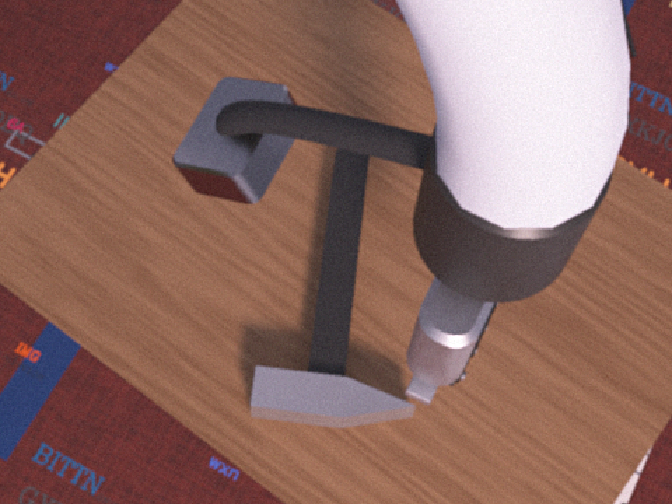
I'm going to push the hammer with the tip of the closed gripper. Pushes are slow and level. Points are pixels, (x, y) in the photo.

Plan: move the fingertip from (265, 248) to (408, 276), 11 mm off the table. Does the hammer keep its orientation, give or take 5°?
No
